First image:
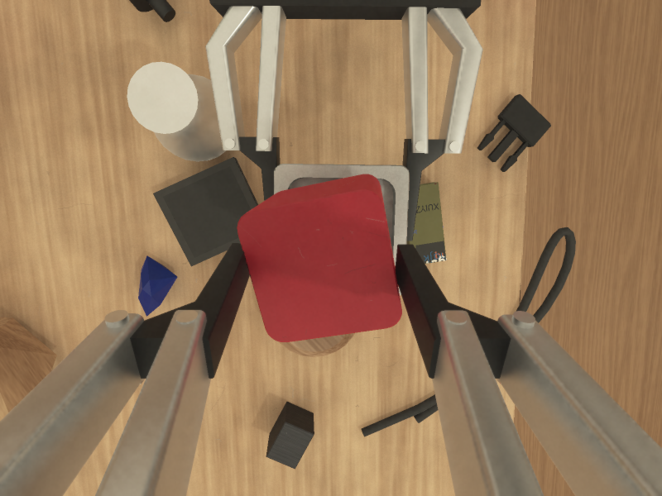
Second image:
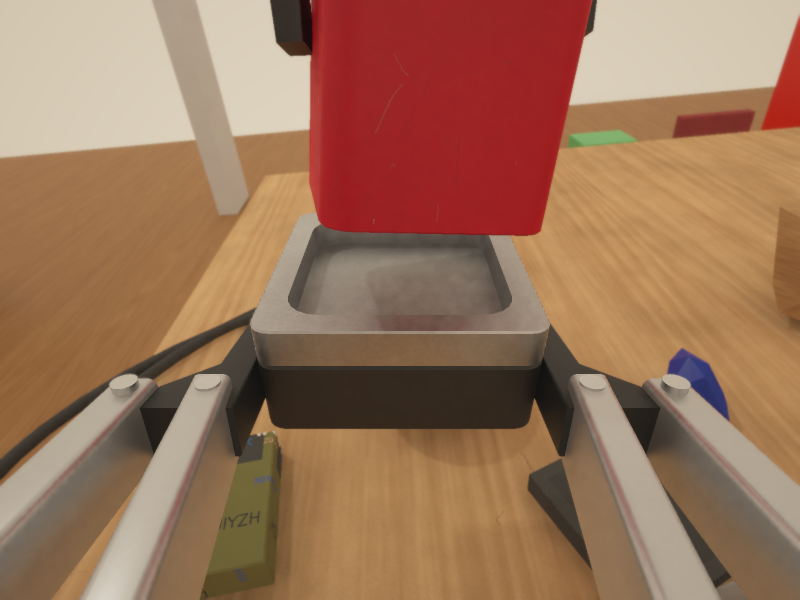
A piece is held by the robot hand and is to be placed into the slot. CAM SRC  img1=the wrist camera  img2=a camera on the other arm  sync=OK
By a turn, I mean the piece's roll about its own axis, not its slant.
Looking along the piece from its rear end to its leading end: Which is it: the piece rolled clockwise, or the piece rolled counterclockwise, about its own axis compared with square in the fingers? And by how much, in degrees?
Counterclockwise, 13°
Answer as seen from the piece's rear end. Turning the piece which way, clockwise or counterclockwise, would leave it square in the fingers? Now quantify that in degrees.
Clockwise, 13°
